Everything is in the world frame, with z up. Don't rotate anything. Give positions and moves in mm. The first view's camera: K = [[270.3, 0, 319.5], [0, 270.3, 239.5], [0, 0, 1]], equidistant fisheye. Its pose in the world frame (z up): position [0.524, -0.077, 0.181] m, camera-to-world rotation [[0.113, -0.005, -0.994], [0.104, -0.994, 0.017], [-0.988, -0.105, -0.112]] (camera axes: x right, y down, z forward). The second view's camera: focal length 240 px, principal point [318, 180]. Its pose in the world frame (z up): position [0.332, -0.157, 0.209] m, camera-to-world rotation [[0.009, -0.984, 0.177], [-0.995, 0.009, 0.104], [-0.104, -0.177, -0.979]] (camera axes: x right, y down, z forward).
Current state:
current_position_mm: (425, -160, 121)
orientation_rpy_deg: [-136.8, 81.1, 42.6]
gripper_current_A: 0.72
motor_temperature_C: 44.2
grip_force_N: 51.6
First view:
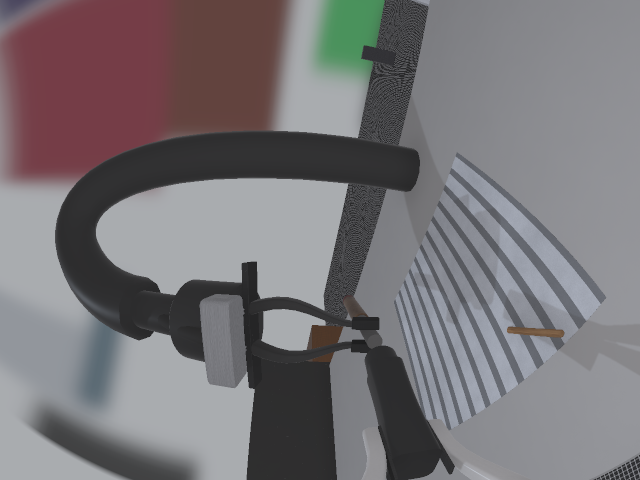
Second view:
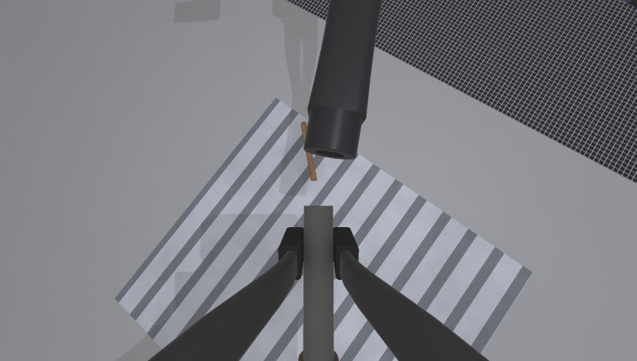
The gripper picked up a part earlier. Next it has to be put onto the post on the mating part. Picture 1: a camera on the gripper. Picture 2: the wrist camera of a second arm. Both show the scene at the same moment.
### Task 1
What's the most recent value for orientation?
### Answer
[-136.8, 81.1, 42.6]
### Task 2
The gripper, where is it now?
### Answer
(425, -160, 121)
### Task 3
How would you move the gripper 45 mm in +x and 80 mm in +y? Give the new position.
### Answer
(470, -80, 121)
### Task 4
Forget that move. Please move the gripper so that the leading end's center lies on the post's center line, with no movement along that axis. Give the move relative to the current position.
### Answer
(0, 5, 0)
